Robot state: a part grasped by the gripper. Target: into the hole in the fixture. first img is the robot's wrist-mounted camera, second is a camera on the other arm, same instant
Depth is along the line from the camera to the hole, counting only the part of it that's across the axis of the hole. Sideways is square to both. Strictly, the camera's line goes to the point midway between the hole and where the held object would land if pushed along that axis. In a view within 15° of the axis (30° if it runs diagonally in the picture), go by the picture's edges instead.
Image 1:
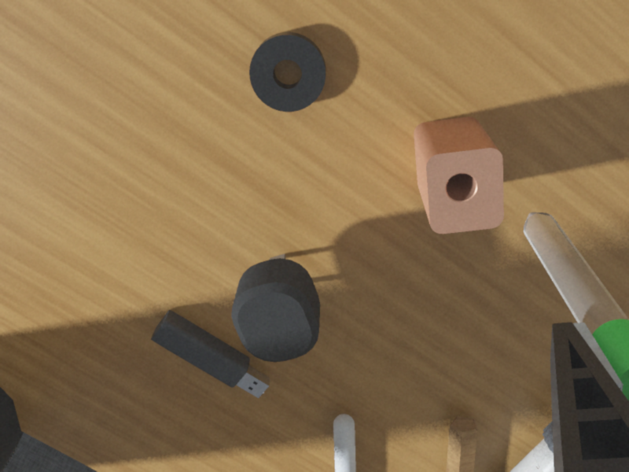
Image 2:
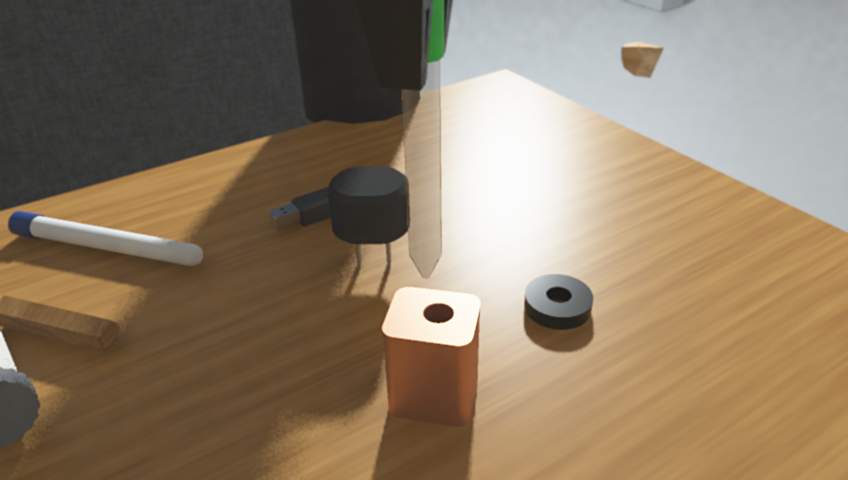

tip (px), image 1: (532, 215)
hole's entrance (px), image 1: (461, 187)
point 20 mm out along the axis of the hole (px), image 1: (473, 212)
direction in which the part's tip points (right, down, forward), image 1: [0.03, -0.43, 0.90]
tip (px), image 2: (426, 276)
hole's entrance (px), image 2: (438, 312)
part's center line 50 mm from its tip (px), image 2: (421, 103)
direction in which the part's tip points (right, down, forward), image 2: [0.02, 0.82, 0.57]
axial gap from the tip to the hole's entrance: 26.0 mm
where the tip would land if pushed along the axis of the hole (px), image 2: (427, 346)
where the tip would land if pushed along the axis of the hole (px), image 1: (510, 182)
